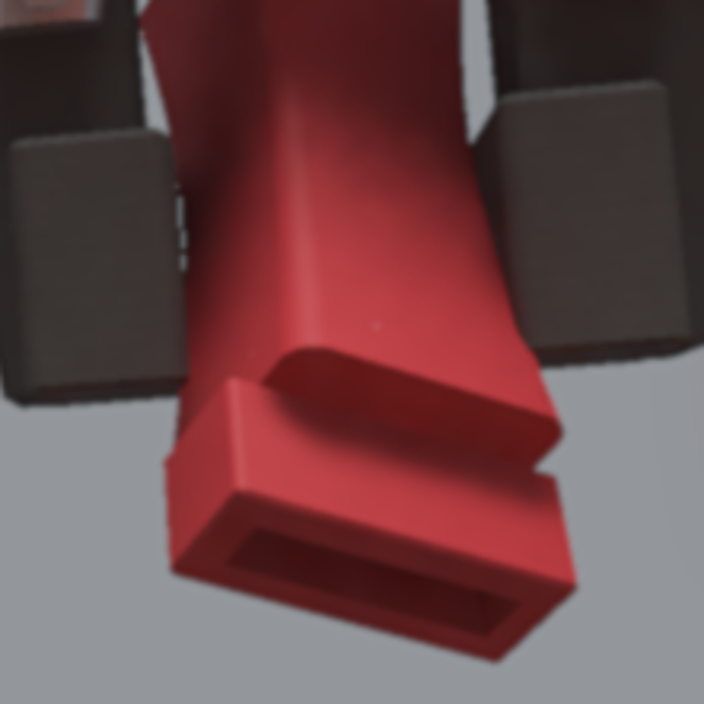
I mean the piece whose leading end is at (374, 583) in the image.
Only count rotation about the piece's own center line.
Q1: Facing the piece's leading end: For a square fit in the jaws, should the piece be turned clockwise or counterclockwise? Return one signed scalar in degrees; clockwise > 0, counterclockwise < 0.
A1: -31
